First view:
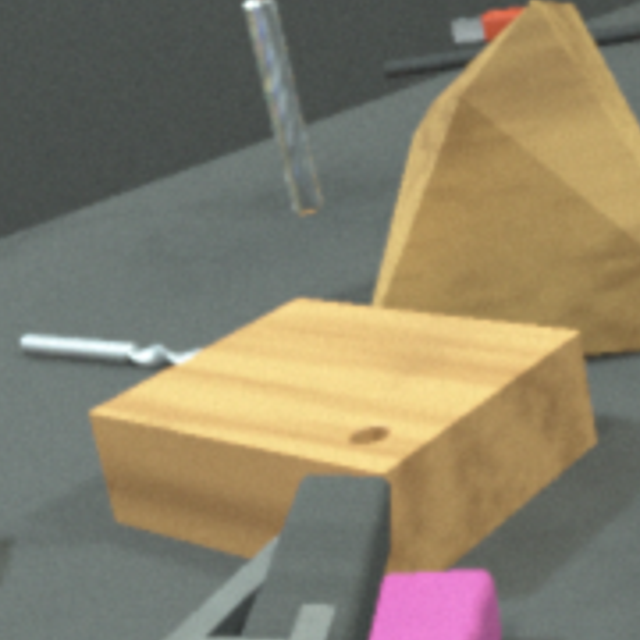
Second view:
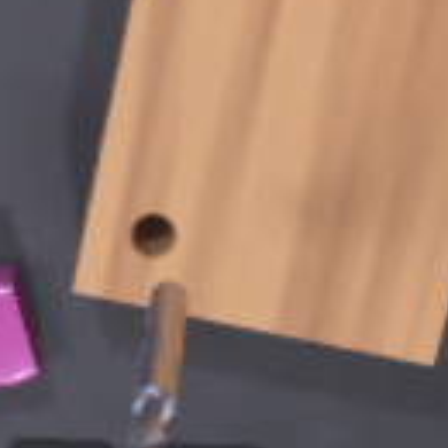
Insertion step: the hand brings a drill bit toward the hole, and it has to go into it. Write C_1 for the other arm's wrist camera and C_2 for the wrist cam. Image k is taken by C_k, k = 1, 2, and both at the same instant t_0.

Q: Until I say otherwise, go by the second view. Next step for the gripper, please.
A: Tilt the drill bit's tail end 3° right, pivoting on its leading end. Move the drill bit 1.6 mm left and 3.6 mm farther from the camera. Then slide it straight in.
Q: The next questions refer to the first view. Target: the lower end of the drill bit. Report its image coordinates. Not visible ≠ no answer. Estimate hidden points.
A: (308, 209)
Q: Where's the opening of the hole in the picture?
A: (370, 433)
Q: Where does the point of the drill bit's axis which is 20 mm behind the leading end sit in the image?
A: (270, 52)
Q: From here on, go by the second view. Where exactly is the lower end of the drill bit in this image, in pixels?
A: (169, 297)
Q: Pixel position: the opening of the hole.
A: (153, 236)
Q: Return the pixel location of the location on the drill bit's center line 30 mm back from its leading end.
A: (151, 426)
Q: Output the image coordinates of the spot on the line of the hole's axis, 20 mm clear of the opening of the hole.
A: (153, 298)
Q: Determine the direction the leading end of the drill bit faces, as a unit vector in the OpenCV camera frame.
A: [0.12, -0.21, 0.97]
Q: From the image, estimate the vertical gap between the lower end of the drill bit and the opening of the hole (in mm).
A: 29.0 mm
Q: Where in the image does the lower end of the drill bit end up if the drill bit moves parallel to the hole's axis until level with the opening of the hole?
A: (167, 206)
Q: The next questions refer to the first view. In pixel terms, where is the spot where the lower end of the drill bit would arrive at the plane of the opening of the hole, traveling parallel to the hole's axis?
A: (351, 426)
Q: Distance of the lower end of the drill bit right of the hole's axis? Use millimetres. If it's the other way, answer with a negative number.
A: -2.1
